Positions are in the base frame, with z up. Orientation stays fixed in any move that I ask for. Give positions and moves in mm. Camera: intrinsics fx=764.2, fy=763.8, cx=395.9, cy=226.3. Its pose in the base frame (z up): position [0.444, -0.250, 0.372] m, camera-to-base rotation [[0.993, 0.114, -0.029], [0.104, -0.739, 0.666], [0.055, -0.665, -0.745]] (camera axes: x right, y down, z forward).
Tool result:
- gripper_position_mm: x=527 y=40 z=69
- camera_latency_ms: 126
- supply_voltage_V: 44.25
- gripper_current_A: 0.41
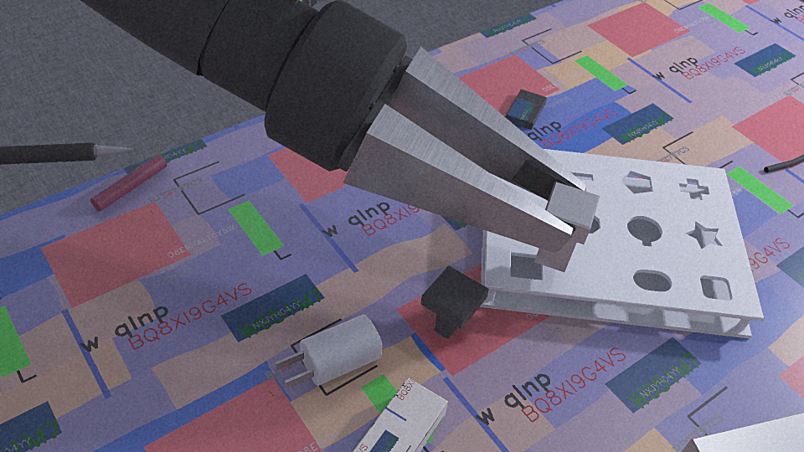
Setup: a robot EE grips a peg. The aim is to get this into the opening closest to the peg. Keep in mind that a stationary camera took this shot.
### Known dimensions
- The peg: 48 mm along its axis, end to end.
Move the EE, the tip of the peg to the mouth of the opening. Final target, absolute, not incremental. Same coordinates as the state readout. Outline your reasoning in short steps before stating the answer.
Now at x=527 y=40 z=69
Move by x=-13 y=1 z=-12
x: 527 - 13 = 514
y: 40 + 1 = 41
z: 69 - 12 = 57
Answer: x=514 y=41 z=57
